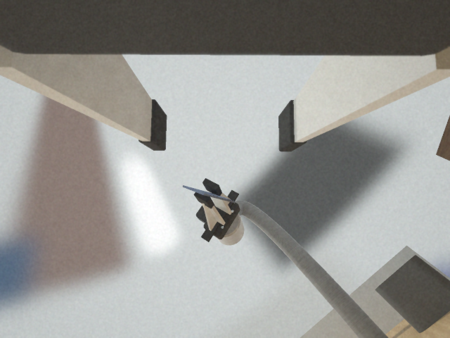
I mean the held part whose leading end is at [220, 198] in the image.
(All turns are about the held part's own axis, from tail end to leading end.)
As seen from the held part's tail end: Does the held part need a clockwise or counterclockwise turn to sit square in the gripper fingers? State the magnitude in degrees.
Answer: Counterclockwise, 23°
